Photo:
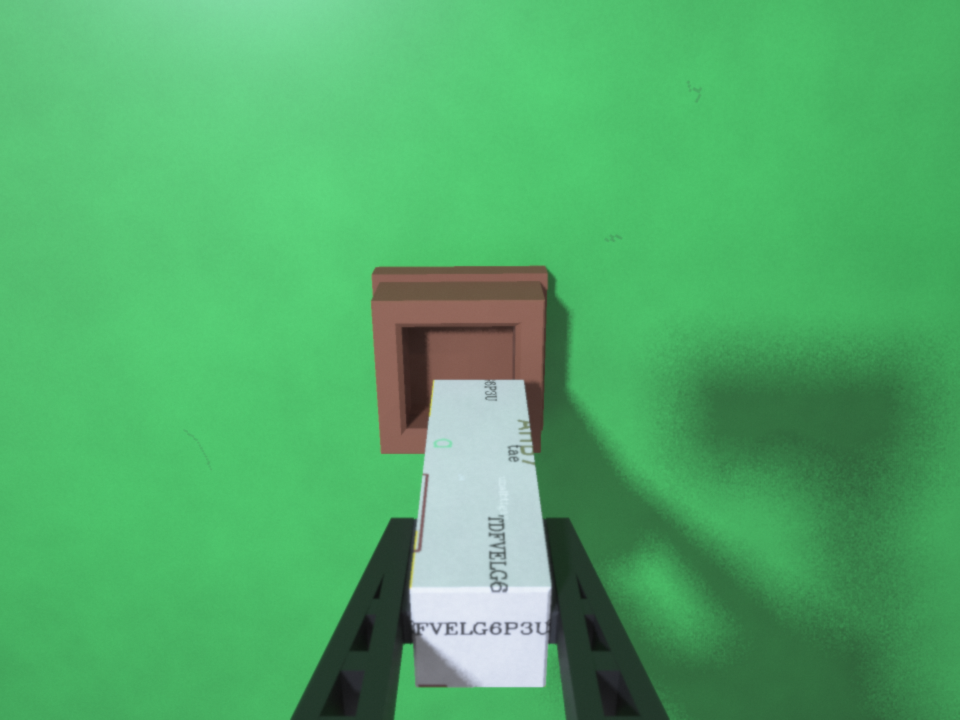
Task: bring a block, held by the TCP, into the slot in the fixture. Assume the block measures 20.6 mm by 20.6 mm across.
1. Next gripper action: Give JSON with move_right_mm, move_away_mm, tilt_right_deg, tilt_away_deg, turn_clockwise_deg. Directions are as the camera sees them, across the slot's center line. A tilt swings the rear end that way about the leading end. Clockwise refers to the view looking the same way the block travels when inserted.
{"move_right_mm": -4.9, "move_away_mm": -5.0, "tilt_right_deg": -1, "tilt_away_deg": -4, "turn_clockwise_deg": 0}
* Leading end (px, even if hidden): (478, 417)
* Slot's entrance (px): (459, 380)
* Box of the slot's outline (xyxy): [400, 327, 515, 431]
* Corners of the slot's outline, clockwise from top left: (400, 328), (515, 327), (514, 430), (406, 431)
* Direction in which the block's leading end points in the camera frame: [-0.01, -0.43, 0.90]
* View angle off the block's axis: 30.2°
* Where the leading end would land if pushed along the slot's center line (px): (478, 400)
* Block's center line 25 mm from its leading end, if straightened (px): (478, 472)
